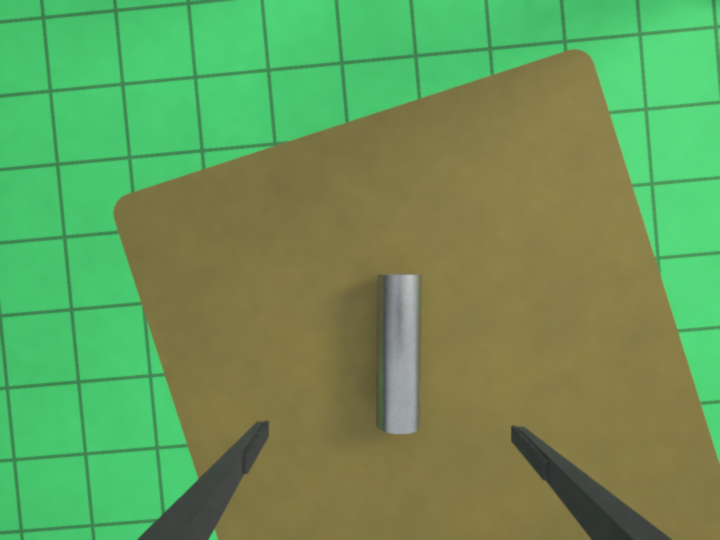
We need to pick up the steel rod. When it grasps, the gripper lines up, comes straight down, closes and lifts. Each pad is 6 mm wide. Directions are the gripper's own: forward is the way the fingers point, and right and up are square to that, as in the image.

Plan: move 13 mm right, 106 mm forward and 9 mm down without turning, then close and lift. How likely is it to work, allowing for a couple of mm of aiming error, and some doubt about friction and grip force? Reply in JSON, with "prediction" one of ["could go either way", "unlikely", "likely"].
{"prediction": "unlikely"}

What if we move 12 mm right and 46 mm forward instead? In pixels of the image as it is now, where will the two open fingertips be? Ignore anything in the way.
[314, 391] and [501, 395]

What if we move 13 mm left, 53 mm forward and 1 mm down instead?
[267, 389] and [448, 392]
